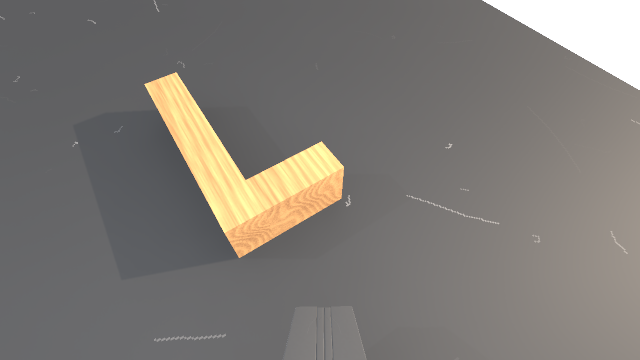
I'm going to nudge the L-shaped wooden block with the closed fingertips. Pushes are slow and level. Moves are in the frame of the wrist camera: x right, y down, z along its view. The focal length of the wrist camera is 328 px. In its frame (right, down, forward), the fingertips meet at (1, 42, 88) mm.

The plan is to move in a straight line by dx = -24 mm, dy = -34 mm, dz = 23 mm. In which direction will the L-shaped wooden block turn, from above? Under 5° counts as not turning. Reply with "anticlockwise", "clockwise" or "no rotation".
no rotation

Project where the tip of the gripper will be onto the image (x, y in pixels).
(251, 205)

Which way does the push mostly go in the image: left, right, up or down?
up

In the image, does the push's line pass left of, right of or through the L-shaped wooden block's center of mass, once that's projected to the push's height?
Through it
